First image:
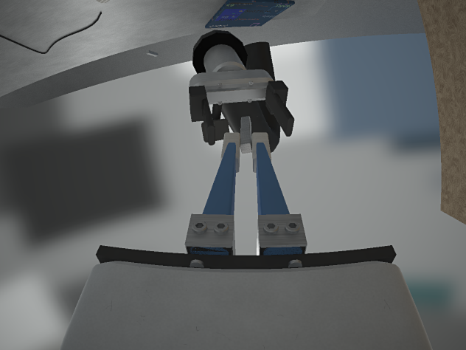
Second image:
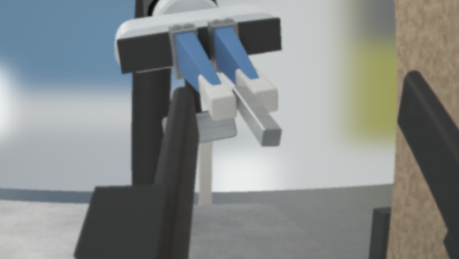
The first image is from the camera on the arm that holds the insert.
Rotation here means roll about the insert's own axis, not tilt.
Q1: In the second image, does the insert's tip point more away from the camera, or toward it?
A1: toward
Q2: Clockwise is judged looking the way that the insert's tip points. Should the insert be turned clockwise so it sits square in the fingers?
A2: yes
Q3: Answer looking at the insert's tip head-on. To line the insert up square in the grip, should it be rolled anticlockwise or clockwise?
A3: anticlockwise
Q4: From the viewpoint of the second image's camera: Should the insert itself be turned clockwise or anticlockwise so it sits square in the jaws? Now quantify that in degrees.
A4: anticlockwise, 10.7 degrees
